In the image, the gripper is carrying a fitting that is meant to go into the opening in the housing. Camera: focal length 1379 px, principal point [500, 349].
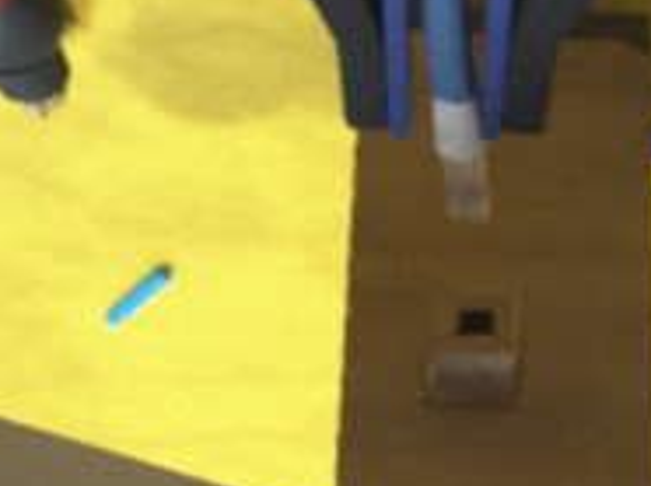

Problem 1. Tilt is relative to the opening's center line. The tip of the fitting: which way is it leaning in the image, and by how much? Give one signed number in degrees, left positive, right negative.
-8°
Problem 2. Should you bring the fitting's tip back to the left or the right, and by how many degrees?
The left, 8°
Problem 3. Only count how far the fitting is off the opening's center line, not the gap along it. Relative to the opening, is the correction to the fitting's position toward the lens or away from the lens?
Toward the lens
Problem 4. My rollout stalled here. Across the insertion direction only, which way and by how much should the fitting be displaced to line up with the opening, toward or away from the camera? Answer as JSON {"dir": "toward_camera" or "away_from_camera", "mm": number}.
{"dir": "toward_camera", "mm": 12.4}
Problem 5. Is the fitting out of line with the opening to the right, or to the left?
left
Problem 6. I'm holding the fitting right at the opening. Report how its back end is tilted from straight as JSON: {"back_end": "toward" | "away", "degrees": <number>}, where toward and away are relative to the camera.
{"back_end": "away", "degrees": 10}
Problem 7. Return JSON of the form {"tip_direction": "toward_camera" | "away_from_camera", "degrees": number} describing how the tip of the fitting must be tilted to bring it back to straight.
{"tip_direction": "away_from_camera", "degrees": 10}
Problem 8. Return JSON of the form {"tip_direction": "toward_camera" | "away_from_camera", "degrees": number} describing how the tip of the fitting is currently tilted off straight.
{"tip_direction": "toward_camera", "degrees": 10}
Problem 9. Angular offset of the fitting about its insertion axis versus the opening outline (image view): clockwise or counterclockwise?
clockwise
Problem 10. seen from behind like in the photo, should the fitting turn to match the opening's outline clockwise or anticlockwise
anticlockwise
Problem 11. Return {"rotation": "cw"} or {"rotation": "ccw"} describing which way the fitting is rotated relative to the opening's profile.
{"rotation": "cw"}
